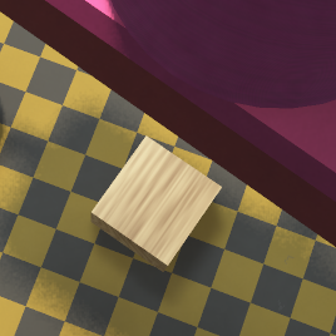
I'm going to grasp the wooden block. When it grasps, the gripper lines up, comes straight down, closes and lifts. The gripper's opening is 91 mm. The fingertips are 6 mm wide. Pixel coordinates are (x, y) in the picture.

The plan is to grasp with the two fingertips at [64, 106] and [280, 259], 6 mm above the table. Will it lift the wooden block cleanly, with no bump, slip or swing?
Yes
